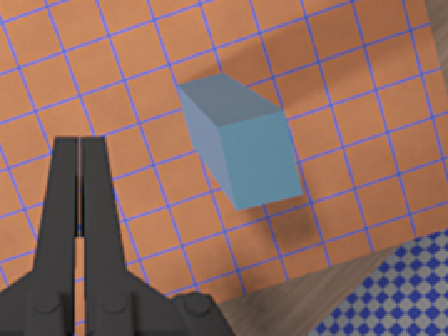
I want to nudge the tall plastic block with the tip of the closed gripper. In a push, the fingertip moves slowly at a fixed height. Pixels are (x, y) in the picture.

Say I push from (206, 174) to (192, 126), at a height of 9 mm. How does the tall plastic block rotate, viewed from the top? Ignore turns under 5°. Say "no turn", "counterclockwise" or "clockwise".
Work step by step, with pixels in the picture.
In the picture, it goes mostly up.
The center of mass is at (229, 130). Projected to the push's height, it's at (210, 112).
The push's line passes left of the center of mass.
Pushing up, left of the center of mass, turns it clockwise.
Answer: clockwise
